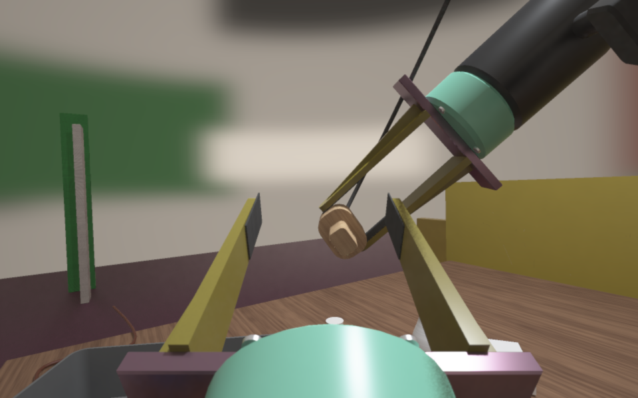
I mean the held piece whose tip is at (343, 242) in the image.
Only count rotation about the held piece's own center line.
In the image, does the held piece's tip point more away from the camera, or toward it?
toward
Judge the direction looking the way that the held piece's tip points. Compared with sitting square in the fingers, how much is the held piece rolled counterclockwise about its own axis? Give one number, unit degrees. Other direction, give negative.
7
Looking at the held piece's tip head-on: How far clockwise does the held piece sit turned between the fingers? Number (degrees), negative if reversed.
7
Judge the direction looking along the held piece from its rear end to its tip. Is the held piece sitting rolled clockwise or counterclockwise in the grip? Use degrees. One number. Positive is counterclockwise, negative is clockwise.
7
